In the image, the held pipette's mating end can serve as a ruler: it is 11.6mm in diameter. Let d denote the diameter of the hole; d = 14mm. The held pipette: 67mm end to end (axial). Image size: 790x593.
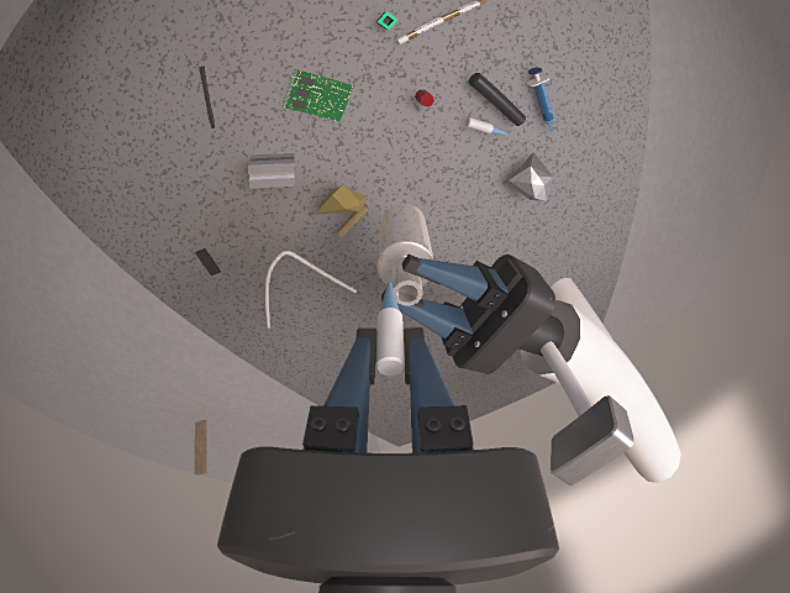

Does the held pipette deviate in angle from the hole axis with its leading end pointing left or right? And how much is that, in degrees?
left, 1°
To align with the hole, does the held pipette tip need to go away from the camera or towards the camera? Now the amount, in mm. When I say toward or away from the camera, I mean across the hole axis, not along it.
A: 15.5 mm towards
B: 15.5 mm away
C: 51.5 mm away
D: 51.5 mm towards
B
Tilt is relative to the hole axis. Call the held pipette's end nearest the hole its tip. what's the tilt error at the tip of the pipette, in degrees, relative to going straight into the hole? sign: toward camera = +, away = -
+2°
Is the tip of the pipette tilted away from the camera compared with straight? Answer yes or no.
no
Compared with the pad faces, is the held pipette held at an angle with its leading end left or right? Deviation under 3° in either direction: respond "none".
none
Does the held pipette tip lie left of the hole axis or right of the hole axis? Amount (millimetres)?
left, 11.3 mm
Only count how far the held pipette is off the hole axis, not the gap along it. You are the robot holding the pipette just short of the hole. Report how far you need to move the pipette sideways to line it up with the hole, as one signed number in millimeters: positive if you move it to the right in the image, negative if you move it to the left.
+11.3 mm
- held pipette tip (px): (389, 283)
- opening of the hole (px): (407, 293)
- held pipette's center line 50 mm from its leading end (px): (390, 341)
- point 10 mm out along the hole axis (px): (408, 302)
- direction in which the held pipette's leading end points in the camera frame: [-0.02, -0.61, 0.79]
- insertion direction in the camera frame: [0.00, -0.58, 0.82]
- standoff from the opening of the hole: 10.6 mm
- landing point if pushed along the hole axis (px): (389, 274)
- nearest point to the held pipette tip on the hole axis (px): (408, 303)
